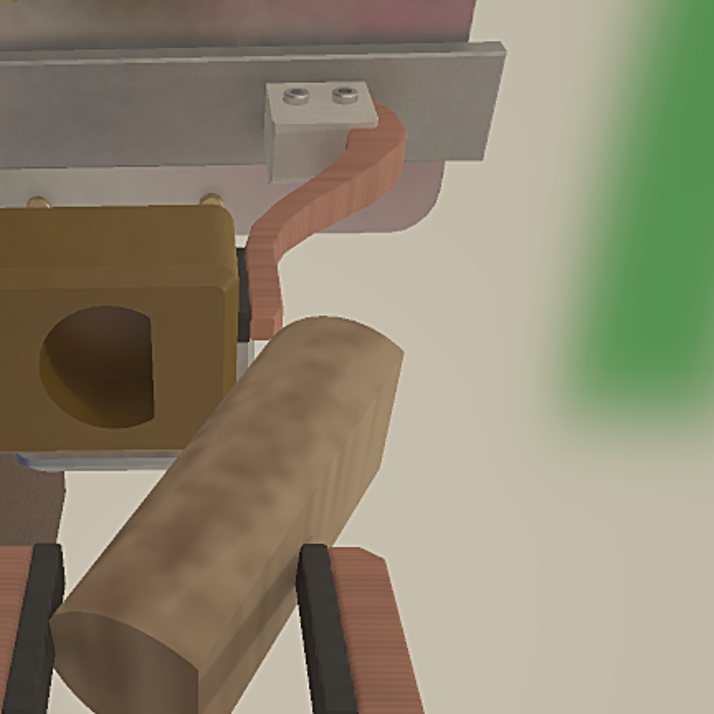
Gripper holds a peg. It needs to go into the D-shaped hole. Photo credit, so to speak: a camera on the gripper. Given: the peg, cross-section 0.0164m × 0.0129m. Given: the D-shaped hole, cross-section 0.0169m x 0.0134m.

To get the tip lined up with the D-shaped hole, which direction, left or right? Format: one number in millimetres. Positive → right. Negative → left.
-23.3
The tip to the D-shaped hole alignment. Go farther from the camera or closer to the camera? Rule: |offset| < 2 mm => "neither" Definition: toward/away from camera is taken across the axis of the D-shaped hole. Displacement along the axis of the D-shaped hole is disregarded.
farther
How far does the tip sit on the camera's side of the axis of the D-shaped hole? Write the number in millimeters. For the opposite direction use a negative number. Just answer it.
11.9
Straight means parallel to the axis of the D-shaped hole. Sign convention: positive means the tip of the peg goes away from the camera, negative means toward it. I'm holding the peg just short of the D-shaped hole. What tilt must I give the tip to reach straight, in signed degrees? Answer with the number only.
5
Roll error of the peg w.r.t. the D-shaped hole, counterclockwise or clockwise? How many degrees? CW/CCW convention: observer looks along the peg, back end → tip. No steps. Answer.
clockwise, 1°
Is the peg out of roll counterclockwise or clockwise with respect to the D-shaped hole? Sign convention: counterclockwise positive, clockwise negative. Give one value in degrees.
-1
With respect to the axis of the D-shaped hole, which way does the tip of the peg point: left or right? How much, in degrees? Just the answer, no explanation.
right, 30°
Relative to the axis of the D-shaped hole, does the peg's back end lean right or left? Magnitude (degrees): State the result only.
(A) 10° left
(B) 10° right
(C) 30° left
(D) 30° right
C
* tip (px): (342, 397)
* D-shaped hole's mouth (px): (110, 370)
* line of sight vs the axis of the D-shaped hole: 34°
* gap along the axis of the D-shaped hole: 23.6 mm
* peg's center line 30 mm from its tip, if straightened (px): (393, 661)
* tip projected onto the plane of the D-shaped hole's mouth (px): (316, 265)
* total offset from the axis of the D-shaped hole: 26.2 mm
